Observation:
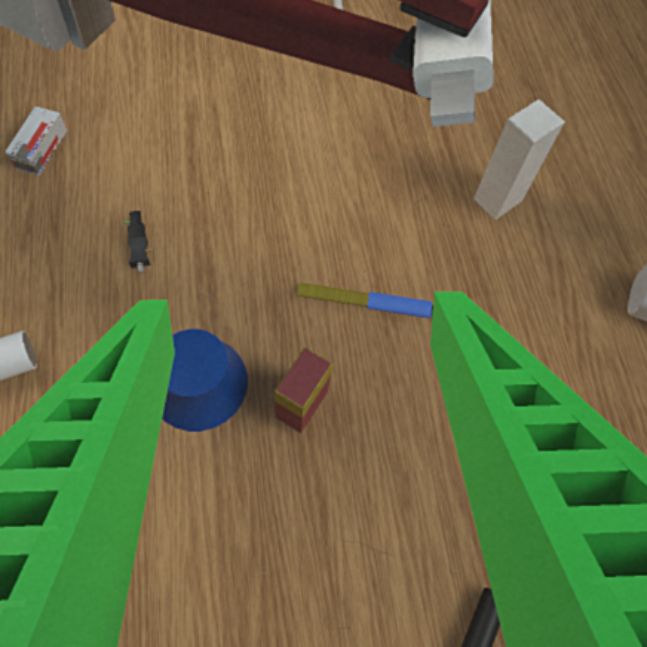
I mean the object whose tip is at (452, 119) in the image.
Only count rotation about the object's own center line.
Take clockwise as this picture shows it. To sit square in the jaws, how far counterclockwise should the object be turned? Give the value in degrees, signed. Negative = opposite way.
-17.2
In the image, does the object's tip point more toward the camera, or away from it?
toward
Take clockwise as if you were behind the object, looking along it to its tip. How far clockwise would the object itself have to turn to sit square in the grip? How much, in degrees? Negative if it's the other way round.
-17.2
